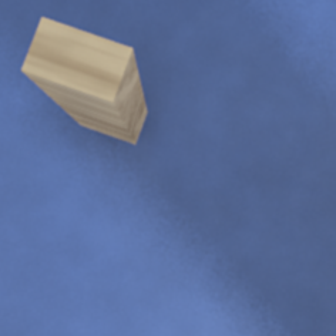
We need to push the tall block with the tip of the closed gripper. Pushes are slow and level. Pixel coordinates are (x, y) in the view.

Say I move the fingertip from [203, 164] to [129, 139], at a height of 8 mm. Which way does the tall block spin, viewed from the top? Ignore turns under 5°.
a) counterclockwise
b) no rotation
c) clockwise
c
